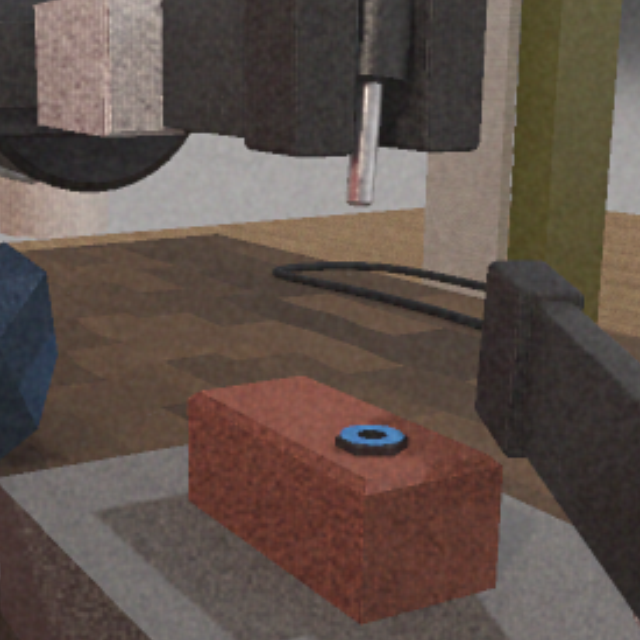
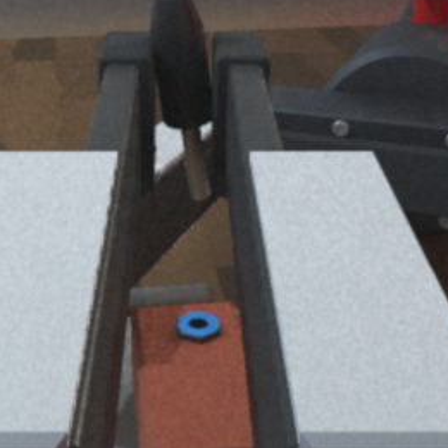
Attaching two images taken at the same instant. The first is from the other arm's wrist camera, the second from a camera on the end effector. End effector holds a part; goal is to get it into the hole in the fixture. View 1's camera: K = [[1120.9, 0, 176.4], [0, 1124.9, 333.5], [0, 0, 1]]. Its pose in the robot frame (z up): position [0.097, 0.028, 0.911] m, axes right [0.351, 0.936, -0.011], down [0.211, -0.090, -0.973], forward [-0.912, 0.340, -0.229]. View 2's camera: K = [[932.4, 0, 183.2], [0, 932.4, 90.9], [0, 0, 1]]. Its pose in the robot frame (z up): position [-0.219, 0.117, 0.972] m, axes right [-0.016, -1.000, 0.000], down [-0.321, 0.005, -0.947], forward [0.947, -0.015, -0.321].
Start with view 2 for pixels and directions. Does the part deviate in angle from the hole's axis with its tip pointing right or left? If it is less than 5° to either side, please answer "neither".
Right
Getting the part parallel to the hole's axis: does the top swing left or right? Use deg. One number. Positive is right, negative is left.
7
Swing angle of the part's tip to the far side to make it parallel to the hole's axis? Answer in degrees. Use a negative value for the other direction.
-6
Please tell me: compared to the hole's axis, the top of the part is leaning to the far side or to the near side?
Near side
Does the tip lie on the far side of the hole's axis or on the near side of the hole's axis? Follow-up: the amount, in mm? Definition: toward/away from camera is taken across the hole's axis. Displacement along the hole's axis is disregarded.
5.5 mm to the near side
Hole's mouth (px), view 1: [372, 434]
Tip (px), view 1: [358, 206]
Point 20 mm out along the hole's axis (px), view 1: [376, 301]
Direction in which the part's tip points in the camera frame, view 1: [-0.08, 0.99, 0.09]
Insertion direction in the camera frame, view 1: [0.01, 0.97, 0.23]
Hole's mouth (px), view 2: [198, 323]
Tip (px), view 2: [200, 196]
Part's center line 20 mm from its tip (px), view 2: [187, 108]
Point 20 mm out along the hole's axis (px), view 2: [198, 242]
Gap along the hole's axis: 33.2 mm
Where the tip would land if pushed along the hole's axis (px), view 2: [199, 337]
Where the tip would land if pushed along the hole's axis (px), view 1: [352, 424]
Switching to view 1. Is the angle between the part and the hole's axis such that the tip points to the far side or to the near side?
Near side
